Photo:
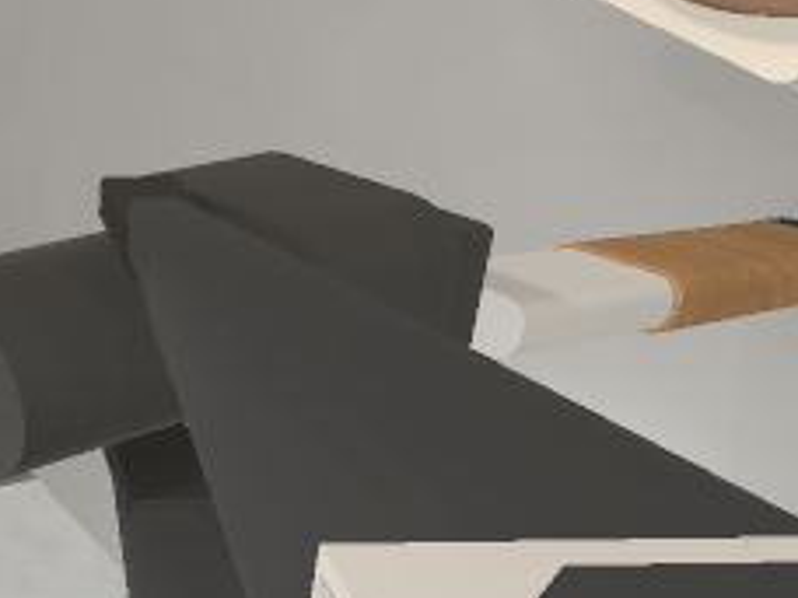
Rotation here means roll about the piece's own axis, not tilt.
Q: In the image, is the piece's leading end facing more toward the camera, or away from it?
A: away
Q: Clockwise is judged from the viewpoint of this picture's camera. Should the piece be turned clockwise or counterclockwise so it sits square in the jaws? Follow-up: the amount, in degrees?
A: 0°
